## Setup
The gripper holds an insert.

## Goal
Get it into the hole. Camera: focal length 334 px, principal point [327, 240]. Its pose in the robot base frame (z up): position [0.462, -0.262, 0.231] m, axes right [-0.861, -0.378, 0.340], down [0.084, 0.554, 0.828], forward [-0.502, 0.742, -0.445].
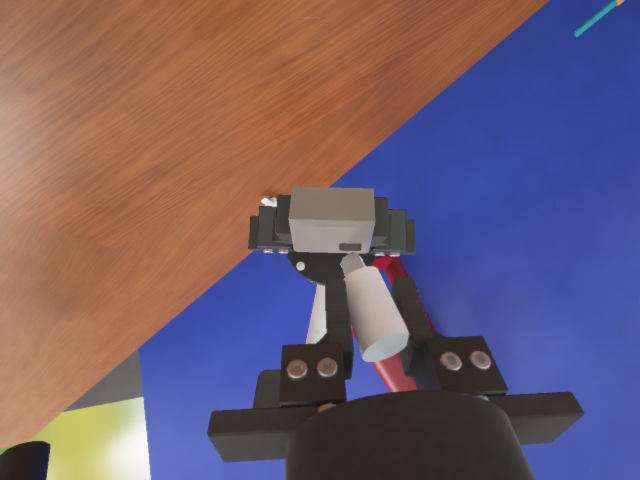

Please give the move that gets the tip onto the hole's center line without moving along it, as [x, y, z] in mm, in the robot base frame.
[-0.3, -0.1, 0.1]

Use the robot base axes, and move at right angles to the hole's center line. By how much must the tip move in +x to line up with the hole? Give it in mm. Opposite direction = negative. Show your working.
Move right ≈ 0.3 mm, along [-0.83, -0.43, 0.36]
Move away from the camera ≈ 0.0 mm, along [-0.43, 0.90, 0.08]
x: 0.3 × -0.83 + 0.0 × -0.43 = -0.2 mm
Final answer: -0.2

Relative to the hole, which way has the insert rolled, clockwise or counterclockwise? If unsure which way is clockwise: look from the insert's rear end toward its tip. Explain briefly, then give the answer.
Across its tip, its midline runs from [344, 260] to [354, 253]
Matched to the hole, that would run from [343, 257] to [355, 256]
So it's rolled about 30° counterclockwise
Final answer: counterclockwise

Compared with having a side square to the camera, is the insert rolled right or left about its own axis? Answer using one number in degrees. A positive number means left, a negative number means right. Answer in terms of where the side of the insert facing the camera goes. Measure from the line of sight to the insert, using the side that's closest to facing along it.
+12

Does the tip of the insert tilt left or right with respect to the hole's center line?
left

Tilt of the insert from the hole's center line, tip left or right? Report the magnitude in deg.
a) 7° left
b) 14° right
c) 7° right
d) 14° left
d

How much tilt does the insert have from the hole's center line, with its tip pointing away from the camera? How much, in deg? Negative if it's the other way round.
+21

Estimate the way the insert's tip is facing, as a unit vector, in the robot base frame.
[-0.27, 0.34, -0.90]

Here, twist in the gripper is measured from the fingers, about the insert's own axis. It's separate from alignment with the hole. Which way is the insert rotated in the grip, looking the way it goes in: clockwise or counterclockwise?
counterclockwise

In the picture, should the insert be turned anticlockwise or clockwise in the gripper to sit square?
clockwise

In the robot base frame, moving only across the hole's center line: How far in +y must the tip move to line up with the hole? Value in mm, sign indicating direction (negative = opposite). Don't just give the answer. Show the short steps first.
Move right ≈ 0.3 mm, along [-0.83, -0.43, 0.36]
Move away from the camera ≈ 0.0 mm, along [-0.43, 0.90, 0.08]
y: 0.3 × -0.43 + 0.0 × 0.9 = -0.1 mm
Final answer: -0.1

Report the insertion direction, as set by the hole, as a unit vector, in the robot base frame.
[-0.36, -0.09, -0.93]

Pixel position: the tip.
[349, 257]

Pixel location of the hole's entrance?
[350, 247]

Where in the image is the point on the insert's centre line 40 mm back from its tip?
[381, 333]

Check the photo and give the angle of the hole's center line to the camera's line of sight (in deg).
59°

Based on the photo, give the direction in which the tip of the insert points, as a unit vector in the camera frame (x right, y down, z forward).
[-0.20, -0.58, 0.79]

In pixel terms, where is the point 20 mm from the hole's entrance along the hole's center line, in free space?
[350, 291]

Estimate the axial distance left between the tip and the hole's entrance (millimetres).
4.7 mm

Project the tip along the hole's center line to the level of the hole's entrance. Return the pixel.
[349, 247]

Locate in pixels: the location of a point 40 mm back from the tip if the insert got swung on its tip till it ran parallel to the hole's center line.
[350, 356]
